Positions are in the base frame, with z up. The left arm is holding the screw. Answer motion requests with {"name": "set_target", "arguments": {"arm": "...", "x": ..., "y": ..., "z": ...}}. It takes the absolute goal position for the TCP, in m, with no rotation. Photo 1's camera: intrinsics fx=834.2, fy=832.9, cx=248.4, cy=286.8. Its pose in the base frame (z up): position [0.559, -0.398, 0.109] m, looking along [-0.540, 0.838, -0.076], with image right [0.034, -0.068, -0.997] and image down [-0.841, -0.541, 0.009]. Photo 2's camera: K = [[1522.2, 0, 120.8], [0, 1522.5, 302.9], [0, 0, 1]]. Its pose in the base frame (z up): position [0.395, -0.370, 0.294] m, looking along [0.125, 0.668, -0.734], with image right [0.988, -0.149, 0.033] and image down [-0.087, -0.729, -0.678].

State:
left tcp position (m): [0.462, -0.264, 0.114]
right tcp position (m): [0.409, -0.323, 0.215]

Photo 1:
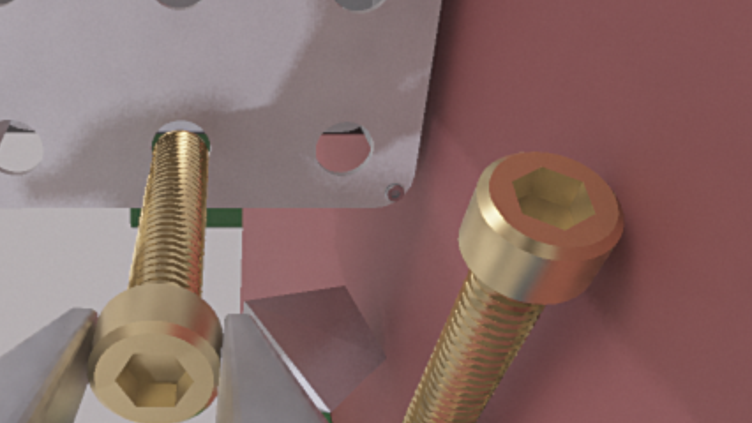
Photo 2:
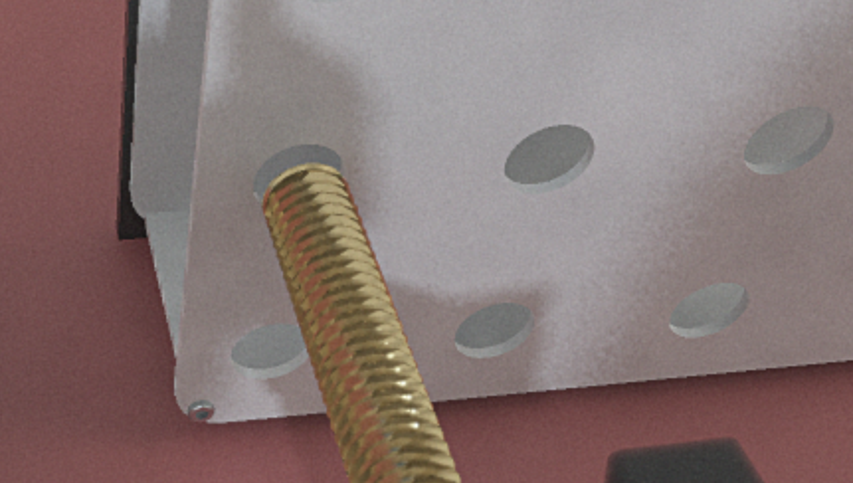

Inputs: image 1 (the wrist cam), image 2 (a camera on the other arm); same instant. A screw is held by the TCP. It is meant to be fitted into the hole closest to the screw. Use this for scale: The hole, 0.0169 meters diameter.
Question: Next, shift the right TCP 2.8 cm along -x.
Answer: {"name": "set_target", "arguments": {"arm": "right", "x": 0.381, "y": -0.323, "z": 0.215}}
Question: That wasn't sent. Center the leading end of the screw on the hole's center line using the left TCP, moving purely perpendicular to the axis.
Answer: {"name": "set_target", "arguments": {"arm": "left", "x": 0.462, "y": -0.264, "z": 0.114}}
